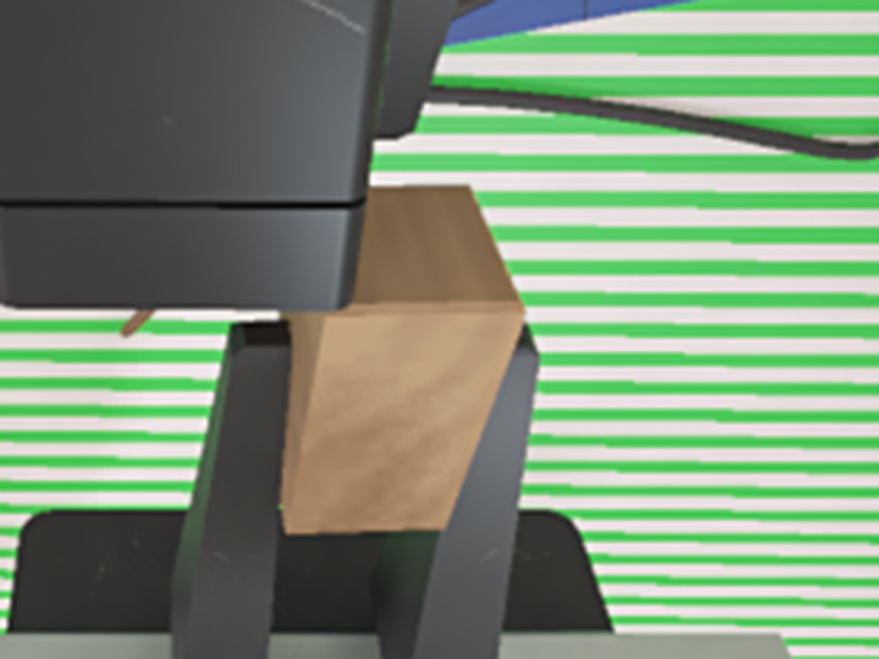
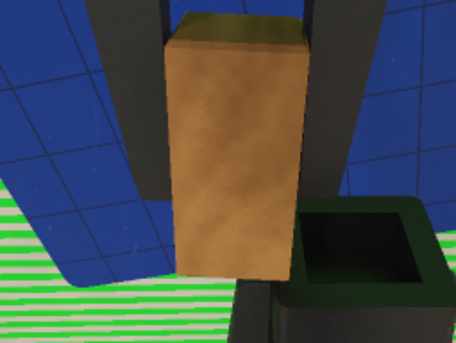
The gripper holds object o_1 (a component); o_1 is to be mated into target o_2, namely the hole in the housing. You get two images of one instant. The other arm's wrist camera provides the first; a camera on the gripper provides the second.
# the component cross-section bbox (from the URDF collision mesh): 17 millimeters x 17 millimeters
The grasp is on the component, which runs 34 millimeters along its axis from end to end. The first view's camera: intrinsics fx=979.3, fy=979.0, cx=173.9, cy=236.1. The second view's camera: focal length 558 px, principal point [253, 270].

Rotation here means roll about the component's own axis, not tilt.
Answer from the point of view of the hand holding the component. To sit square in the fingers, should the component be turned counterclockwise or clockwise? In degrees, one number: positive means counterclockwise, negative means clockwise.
3.3
